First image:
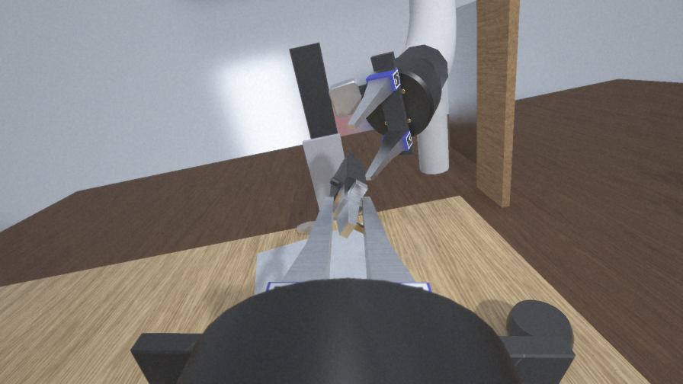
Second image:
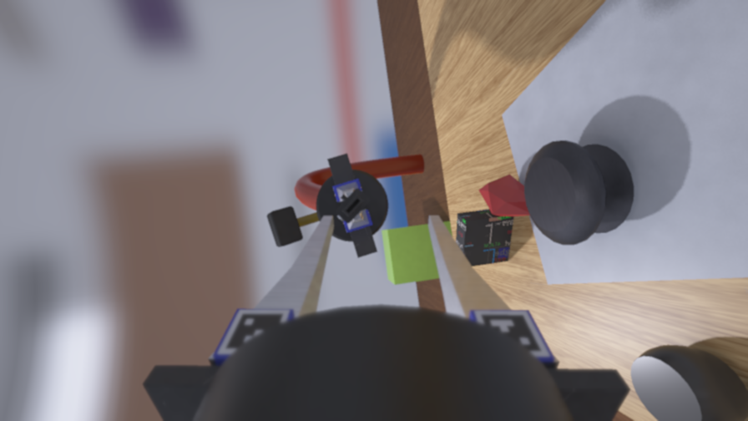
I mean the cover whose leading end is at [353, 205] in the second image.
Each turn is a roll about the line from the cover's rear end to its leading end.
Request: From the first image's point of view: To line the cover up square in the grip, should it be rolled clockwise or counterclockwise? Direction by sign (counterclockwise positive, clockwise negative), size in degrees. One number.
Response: 30
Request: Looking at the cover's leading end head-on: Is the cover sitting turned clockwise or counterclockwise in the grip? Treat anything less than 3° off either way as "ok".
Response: counterclockwise
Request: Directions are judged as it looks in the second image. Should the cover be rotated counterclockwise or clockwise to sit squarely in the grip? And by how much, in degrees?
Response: clockwise, 30°
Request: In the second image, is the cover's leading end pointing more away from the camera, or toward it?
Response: toward
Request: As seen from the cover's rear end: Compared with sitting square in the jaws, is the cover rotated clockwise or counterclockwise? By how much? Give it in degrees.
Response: clockwise, 30°
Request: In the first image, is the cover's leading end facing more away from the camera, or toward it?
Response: away
